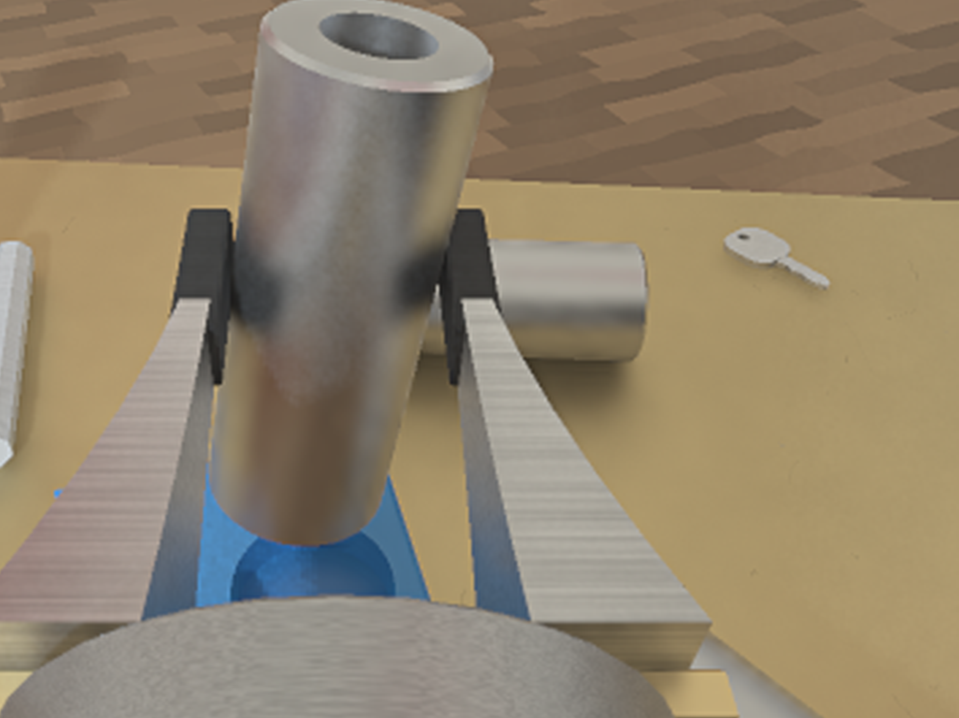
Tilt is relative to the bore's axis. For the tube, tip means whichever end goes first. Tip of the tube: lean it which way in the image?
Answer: Right

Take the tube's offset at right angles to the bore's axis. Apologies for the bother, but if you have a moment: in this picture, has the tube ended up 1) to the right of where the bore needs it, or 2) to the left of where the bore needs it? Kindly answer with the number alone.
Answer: 2

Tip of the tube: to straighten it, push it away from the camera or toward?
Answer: Away

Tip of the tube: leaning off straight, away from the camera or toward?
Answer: Toward

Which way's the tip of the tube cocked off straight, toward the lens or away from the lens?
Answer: Toward

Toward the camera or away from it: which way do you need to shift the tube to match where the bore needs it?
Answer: Toward
